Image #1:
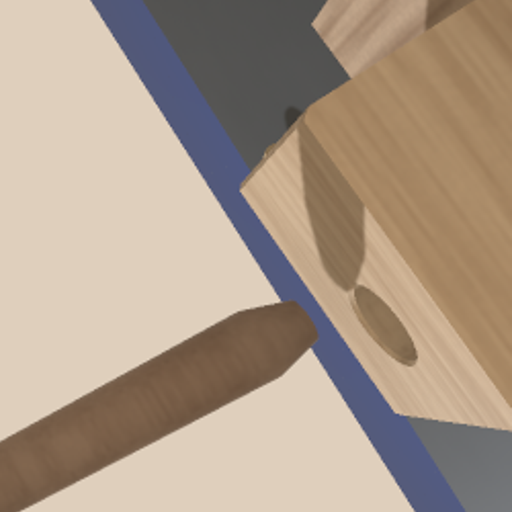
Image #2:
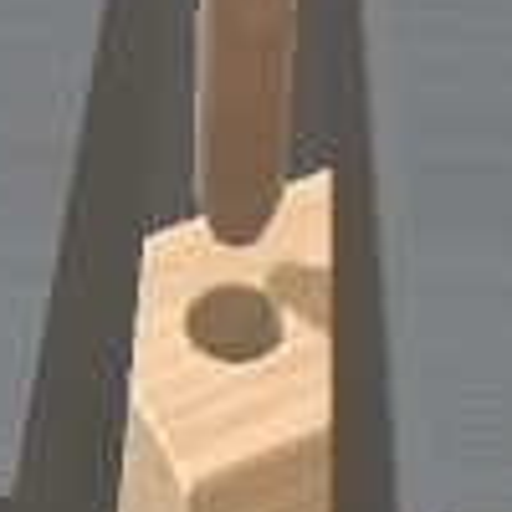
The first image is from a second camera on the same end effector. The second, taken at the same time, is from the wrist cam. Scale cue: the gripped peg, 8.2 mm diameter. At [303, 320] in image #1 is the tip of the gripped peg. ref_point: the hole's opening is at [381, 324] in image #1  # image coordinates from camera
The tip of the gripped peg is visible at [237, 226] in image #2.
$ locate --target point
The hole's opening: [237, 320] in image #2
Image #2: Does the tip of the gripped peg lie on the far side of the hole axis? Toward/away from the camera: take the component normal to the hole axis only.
yes
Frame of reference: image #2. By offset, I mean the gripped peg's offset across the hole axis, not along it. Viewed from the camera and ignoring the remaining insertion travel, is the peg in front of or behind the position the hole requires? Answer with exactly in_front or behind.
behind
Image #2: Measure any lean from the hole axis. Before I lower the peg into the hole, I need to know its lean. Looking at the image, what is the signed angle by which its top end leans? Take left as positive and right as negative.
-2°
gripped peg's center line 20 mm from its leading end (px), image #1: [129, 412]
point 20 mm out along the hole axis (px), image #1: [187, 431]
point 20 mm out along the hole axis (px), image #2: [237, 144]
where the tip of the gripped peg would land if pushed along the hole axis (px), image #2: [237, 257]
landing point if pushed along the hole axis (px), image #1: [337, 300]
